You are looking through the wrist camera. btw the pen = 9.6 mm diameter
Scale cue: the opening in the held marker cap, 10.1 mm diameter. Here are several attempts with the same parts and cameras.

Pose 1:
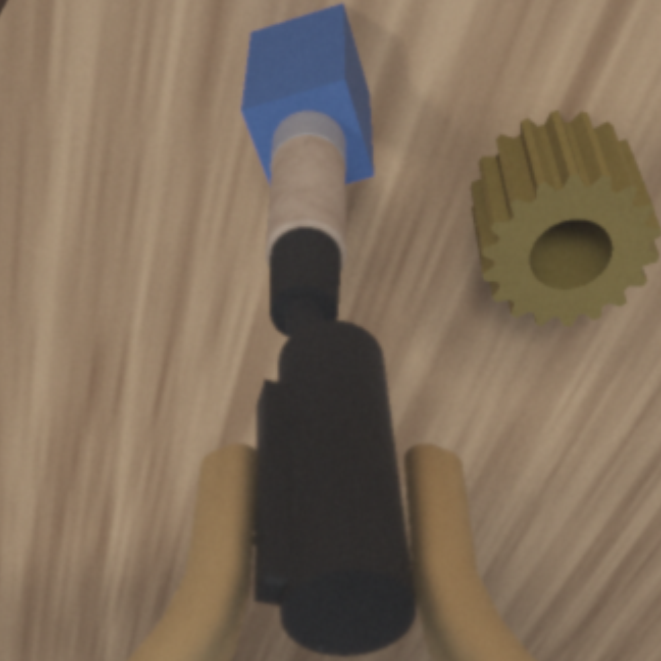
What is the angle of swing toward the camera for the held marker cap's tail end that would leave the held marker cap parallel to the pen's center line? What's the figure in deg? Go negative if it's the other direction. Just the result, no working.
-2
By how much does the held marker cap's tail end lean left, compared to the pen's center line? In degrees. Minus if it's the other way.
-2
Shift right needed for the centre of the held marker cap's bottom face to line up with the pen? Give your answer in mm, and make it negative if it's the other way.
-3.4
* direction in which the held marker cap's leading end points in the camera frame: [-0.04, -0.70, 0.71]

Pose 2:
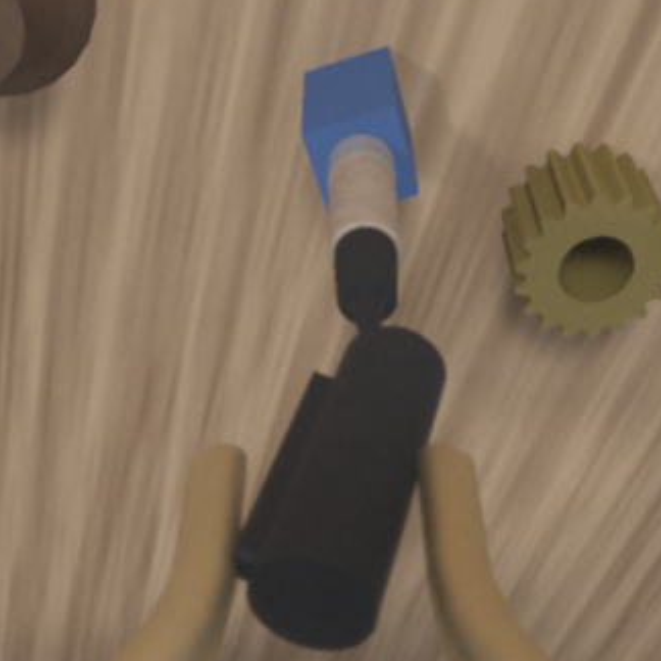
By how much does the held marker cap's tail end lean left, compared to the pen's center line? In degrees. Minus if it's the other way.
14
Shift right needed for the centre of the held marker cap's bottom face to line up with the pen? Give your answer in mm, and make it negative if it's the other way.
-2.9
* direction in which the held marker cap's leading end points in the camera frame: [0.24, -0.66, 0.71]
